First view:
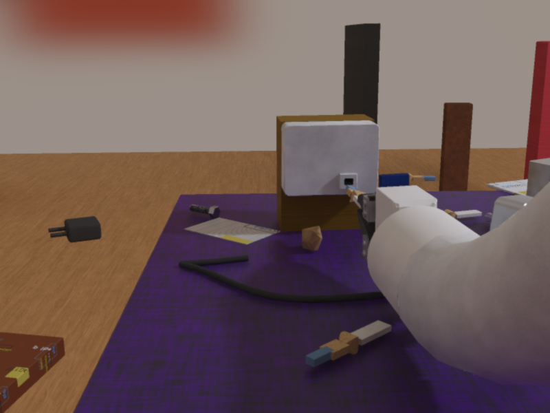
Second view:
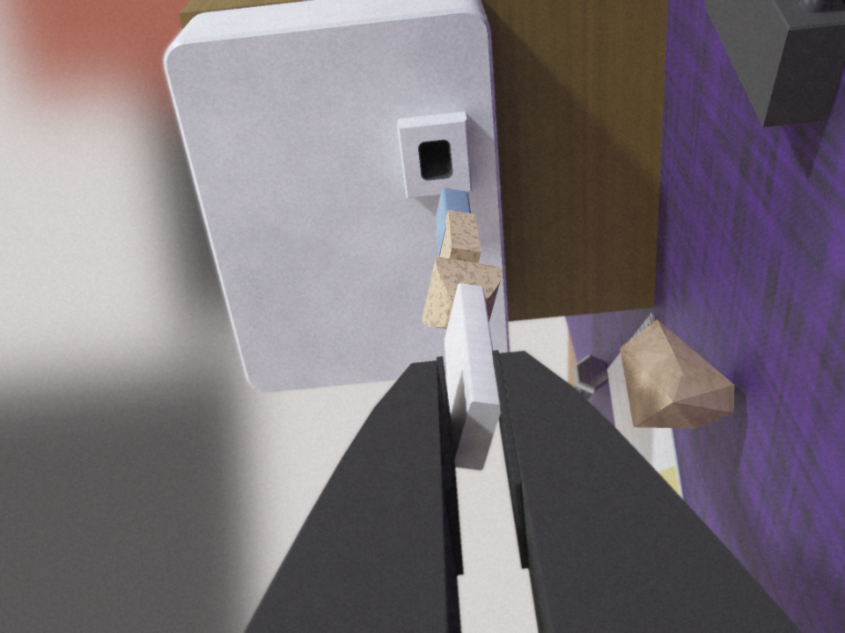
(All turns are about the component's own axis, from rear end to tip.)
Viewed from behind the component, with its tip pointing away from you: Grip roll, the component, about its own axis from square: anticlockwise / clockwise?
clockwise
